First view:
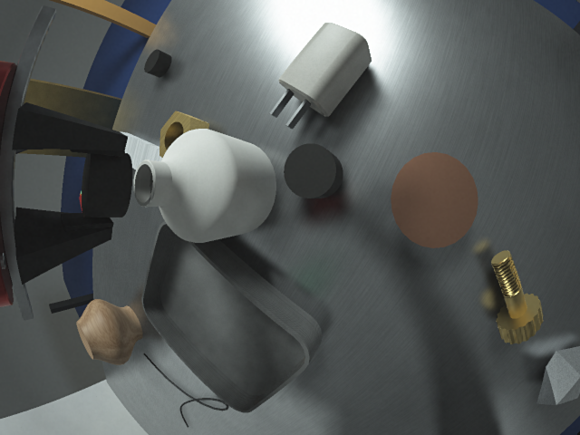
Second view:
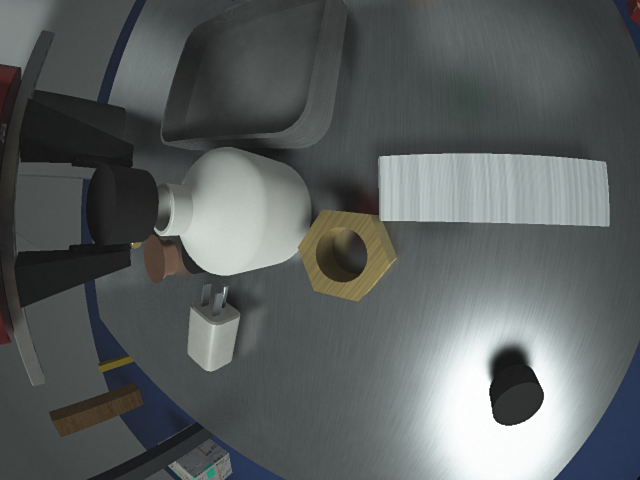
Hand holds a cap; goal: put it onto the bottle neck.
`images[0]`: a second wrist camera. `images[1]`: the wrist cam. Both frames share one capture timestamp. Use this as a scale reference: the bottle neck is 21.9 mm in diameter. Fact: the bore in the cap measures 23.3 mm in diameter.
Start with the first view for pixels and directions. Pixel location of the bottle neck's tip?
(143, 183)
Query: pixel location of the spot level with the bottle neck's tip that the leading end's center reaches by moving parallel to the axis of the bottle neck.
(142, 185)
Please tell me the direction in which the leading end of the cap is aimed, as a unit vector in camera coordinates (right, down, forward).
[0.57, 0.02, 0.82]
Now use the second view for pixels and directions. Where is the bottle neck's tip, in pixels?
(160, 209)
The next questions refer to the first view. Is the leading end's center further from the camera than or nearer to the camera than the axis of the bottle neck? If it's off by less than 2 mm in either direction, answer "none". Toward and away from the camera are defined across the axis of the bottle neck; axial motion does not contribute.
none
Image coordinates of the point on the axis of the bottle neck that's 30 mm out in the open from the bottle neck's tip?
(83, 181)
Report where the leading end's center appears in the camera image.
(123, 185)
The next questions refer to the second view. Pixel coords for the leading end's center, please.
(138, 205)
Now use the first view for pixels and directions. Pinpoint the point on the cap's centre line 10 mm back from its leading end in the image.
(102, 183)
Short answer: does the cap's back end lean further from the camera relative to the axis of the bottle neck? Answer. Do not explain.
Yes
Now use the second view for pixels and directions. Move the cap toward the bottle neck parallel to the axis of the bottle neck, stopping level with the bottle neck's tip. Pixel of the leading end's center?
(161, 206)
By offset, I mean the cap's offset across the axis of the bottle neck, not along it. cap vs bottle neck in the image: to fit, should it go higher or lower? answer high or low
low
